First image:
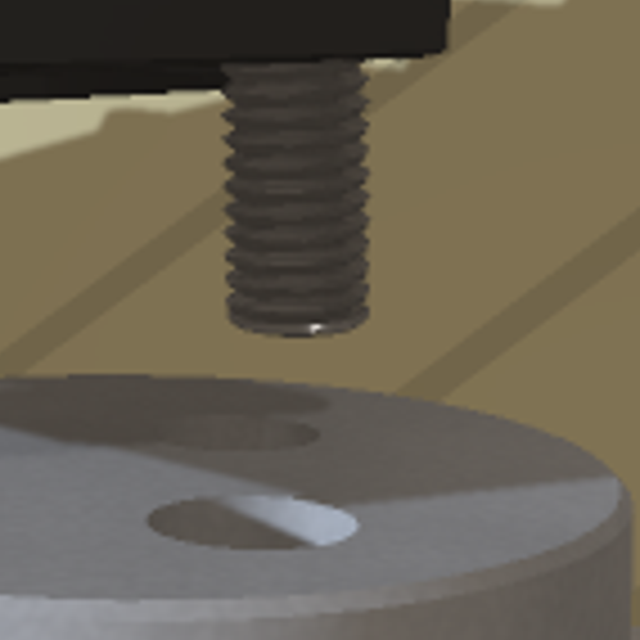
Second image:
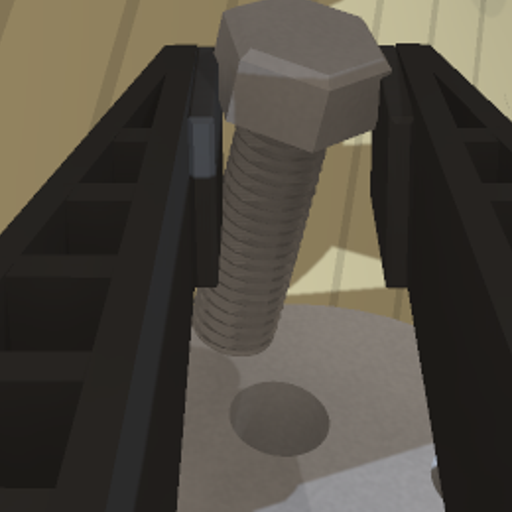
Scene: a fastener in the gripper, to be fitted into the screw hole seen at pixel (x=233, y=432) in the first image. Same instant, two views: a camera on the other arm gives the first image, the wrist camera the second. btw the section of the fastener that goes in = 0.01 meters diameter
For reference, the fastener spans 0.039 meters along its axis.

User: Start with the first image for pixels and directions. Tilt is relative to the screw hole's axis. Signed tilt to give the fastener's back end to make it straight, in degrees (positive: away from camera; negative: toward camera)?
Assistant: +7.4°
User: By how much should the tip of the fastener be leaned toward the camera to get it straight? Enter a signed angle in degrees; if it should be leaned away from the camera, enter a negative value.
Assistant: 7.4°
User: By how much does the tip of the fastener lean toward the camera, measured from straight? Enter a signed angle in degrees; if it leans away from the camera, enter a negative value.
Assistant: -7.4°
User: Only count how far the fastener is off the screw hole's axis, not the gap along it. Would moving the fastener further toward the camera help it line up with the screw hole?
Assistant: Yes
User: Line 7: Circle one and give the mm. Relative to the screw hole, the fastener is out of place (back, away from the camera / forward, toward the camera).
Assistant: Back, away from the camera, 8 mm
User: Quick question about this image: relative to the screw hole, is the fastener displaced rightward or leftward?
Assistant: It's displaced rightward.
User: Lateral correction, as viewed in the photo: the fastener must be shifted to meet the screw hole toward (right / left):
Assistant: Left
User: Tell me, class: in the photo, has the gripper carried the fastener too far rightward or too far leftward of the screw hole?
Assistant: It has carried it too far rightward.
